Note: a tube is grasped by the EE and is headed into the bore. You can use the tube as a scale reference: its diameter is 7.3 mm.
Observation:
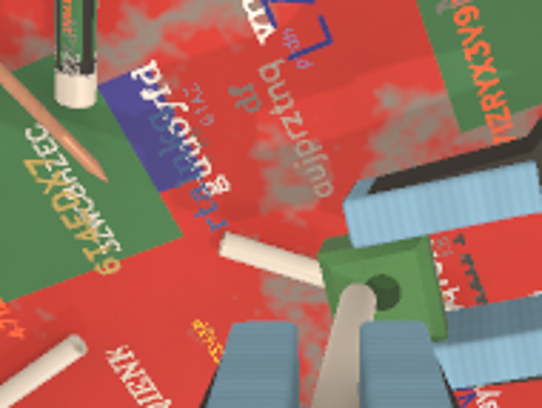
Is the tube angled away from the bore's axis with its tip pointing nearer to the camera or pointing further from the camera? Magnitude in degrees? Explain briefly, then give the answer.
If it were straight, the tube would be seen about 17° from end-on
It's seen about 17° from end-on
Its rear end leans 17 - 17 = 0°
=> 0 deg
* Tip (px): (358, 300)
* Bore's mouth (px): (382, 292)
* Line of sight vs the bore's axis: 17 deg
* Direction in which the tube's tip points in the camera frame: [0.10, -0.31, 0.94]
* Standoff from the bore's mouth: 0.2 mm
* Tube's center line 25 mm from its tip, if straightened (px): (346, 340)
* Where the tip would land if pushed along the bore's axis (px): (358, 300)
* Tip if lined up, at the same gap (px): (382, 293)
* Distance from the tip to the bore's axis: 5.2 mm
